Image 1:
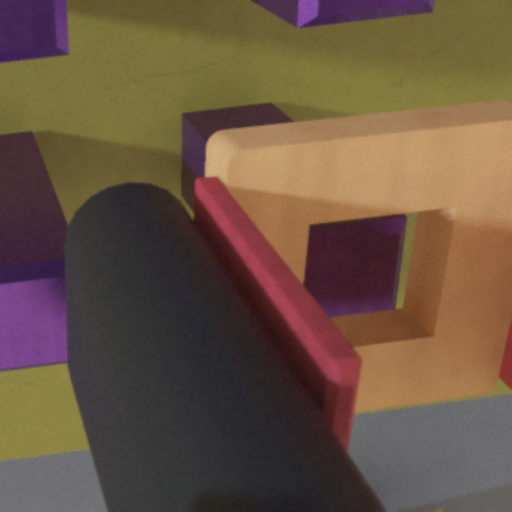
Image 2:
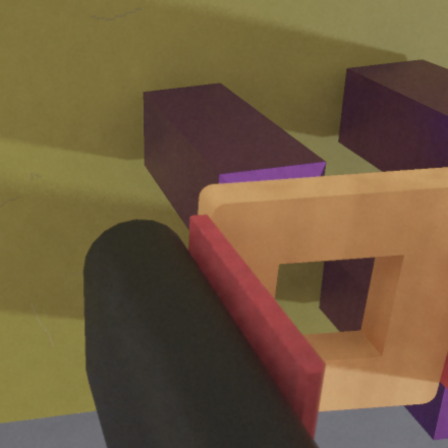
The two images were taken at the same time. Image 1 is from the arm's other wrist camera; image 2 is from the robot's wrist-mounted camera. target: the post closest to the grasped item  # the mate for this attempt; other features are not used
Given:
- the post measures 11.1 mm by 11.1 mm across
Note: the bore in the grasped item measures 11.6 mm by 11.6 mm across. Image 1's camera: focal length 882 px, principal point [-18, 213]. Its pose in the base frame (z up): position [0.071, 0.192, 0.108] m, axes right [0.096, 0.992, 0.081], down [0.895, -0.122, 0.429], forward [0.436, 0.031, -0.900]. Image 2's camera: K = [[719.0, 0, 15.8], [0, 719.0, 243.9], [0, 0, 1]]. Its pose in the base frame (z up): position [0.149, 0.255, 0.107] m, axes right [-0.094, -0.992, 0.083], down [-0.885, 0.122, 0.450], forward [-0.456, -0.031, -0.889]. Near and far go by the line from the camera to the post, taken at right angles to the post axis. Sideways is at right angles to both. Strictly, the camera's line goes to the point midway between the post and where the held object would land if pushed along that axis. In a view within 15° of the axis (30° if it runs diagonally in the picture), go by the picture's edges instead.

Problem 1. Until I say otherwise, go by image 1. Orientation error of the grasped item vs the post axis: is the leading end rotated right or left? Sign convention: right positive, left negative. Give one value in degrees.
-3

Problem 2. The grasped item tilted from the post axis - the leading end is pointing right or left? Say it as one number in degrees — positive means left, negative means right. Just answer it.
+3

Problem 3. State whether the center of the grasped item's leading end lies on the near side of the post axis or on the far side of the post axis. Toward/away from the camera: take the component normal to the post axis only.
Near side

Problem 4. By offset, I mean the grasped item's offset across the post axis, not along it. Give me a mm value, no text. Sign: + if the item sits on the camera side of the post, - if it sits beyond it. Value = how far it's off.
6.1

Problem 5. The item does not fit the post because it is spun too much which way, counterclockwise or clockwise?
clockwise

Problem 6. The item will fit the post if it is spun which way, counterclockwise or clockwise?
counterclockwise
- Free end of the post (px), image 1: [346, 284]
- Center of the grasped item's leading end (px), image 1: [345, 256]
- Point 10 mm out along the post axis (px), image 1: [403, 346]
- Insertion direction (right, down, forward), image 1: [-0.08, -0.43, 0.90]
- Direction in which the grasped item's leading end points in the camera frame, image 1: [-0.12, -0.41, 0.90]
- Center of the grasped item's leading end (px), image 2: [313, 287]
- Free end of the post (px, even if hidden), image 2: [273, 221]
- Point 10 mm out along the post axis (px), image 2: [317, 268]
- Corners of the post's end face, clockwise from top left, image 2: [233, 187], [319, 176], [311, 254], [229, 264]
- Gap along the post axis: 4.5 mm
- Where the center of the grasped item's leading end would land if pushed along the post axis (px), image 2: [294, 266]
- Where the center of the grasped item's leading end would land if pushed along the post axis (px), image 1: [321, 231]
